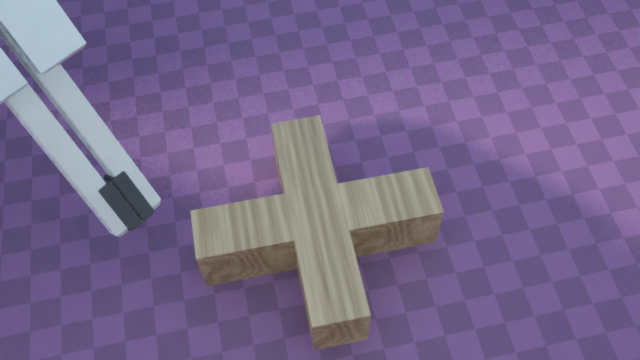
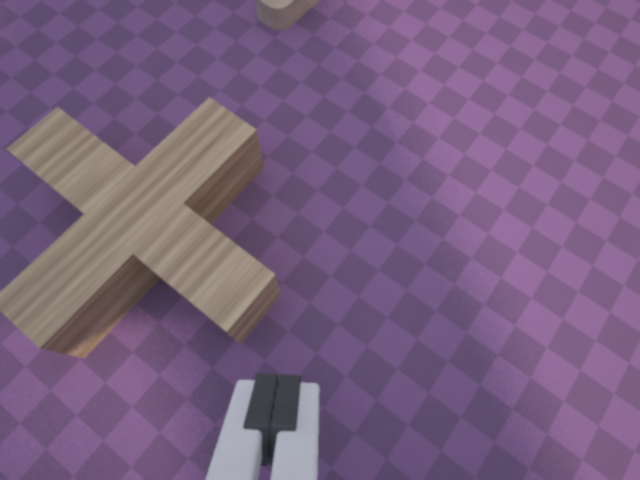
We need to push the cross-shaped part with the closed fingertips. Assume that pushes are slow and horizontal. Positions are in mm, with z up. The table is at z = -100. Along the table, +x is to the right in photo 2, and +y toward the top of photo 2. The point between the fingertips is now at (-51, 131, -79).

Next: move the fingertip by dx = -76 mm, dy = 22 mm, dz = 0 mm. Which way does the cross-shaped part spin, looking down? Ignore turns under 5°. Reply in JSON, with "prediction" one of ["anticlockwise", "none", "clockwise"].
{"prediction": "clockwise"}

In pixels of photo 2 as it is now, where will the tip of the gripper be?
(32, 315)

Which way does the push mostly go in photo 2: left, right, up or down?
left

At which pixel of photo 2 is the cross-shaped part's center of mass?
(148, 224)

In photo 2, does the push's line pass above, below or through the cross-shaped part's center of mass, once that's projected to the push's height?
Below it

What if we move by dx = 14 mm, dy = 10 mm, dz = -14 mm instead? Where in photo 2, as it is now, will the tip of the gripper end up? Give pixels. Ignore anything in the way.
(324, 362)

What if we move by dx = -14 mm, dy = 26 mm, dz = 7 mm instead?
(231, 298)

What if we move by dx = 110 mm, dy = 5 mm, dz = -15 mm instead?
(614, 378)

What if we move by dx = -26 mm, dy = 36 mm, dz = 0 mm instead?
(202, 272)
